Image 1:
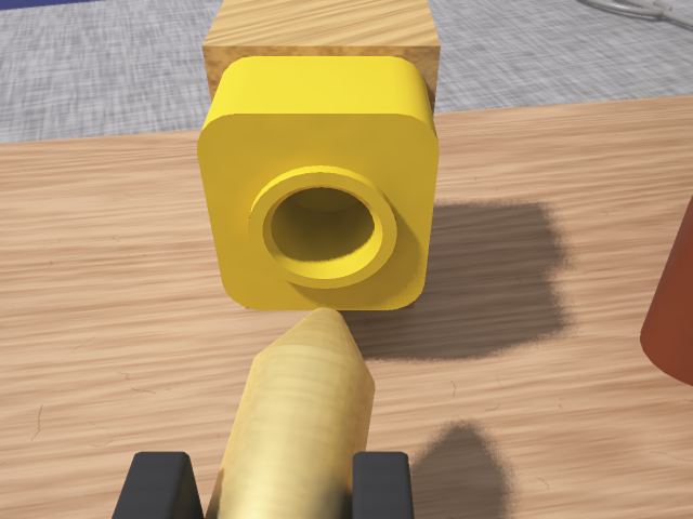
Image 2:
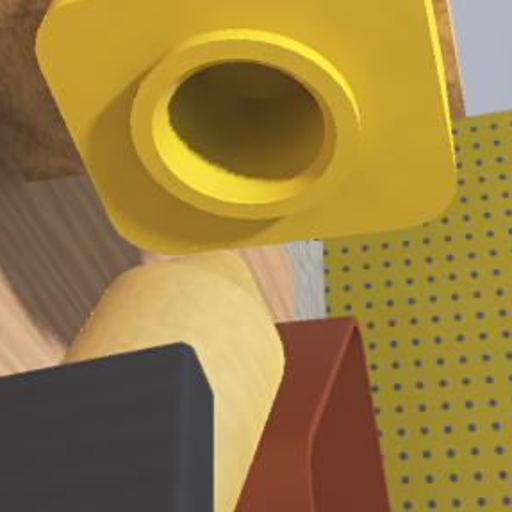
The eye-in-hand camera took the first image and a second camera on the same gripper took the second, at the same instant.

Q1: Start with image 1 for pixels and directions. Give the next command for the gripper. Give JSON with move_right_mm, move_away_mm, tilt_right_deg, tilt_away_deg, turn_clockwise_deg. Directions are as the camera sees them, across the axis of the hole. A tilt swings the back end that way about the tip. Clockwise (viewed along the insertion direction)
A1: {"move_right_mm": -1.6, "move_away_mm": -0.3, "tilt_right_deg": 9, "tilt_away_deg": -10, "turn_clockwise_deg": 0}
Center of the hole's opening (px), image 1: (322, 235)
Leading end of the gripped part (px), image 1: (327, 317)
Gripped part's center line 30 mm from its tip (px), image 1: (285, 499)
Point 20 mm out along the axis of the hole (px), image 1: (318, 309)
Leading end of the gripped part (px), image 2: (225, 269)
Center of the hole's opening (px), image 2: (243, 135)
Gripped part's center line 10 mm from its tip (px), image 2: (194, 331)
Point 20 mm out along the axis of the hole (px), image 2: (226, 250)
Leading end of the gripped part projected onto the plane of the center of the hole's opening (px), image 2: (243, 145)
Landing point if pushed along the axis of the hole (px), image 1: (330, 236)
